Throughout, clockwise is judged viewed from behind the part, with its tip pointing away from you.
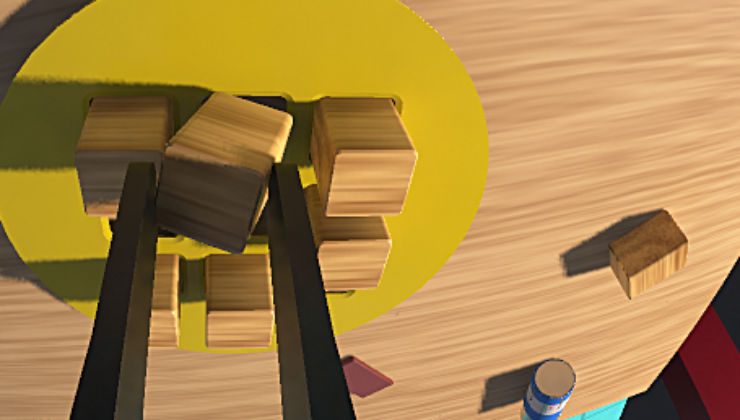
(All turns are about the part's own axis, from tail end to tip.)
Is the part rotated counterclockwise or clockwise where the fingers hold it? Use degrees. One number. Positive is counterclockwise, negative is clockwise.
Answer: -12

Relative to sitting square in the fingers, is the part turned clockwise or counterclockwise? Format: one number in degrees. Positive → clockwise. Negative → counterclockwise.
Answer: 12
